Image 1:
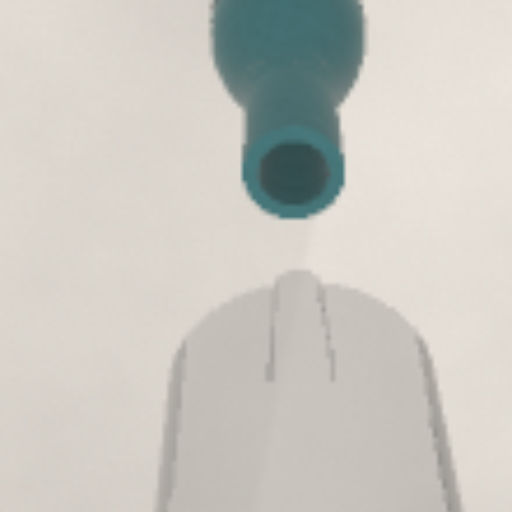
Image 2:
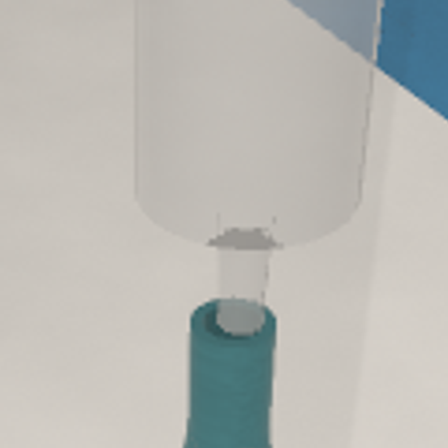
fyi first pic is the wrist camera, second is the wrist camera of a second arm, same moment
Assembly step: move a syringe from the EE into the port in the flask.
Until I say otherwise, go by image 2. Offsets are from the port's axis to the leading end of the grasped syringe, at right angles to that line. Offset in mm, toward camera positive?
9 mm

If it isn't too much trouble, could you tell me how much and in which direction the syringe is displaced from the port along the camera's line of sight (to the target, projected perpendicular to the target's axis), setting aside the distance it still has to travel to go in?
9 mm toward the camera
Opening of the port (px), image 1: [293, 173]
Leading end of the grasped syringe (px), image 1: [297, 289]
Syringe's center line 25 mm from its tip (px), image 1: [305, 458]
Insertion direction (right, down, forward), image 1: [-0.05, -0.56, 0.83]
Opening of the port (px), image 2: [233, 322]
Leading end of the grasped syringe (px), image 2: [240, 322]
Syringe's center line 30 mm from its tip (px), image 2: [253, 70]
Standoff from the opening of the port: 7 mm
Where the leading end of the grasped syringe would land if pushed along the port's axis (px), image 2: [238, 370]
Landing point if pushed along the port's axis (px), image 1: [296, 255]
